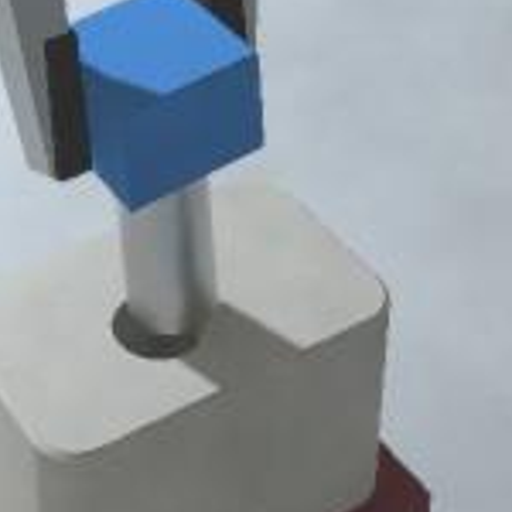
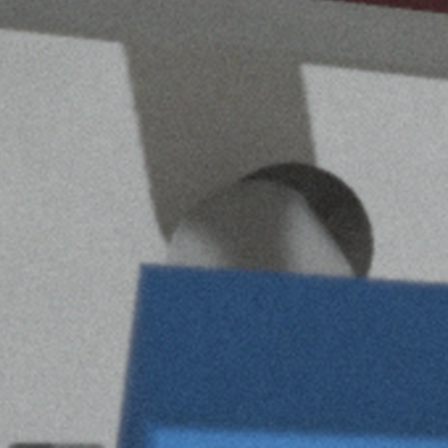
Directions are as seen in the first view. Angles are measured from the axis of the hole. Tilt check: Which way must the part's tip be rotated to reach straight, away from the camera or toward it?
The tip must be rotated 4° toward the camera.
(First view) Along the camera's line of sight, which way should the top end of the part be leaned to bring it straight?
Away from the camera
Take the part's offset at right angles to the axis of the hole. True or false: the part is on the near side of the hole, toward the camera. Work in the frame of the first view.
False
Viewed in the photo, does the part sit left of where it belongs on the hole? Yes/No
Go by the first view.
No
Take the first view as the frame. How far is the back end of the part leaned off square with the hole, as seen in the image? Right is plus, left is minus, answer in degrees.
-5°
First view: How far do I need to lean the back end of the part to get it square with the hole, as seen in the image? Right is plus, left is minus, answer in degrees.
5°
